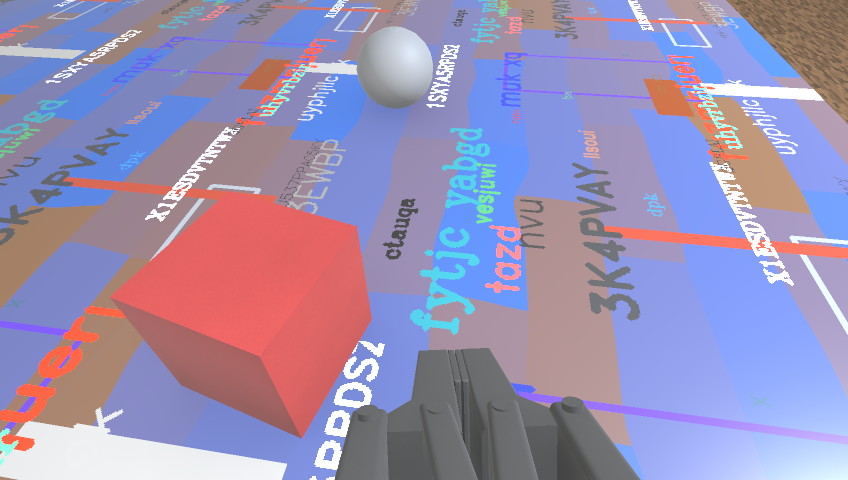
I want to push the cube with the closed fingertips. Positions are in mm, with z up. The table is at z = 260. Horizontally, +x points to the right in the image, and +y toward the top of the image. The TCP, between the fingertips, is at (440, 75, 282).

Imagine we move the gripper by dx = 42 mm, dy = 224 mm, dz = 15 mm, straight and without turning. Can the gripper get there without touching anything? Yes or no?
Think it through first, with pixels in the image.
Path of the gripper's tip: (455, 384) to (505, 45)
Height above the table: 22 mm to 37 mm
Nothing is in the way.
Answer: Yes
